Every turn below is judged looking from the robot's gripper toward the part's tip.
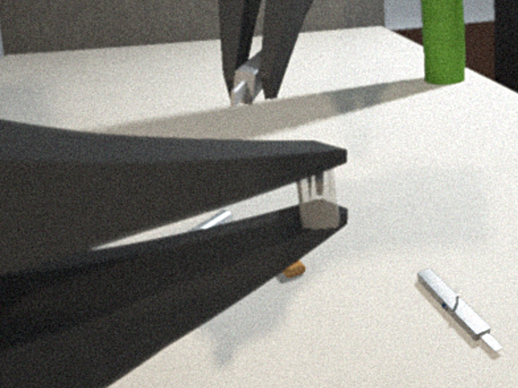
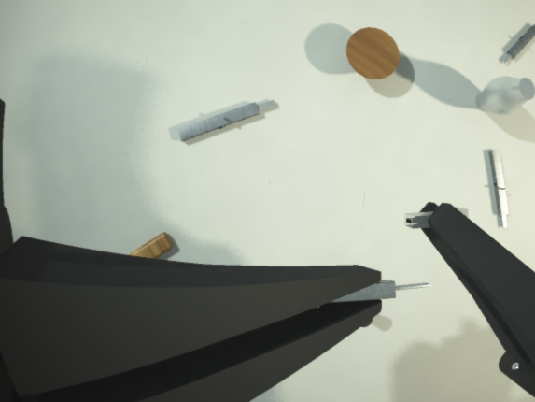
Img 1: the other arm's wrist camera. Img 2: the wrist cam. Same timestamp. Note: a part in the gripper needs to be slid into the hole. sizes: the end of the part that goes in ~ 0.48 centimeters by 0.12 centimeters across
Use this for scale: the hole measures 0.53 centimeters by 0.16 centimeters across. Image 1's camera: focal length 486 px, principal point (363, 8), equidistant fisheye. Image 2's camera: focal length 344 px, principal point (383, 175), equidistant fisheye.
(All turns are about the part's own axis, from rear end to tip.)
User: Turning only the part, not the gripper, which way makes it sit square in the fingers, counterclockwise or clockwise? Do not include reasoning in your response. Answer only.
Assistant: clockwise

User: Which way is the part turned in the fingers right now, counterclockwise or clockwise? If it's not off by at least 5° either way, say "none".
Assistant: counterclockwise
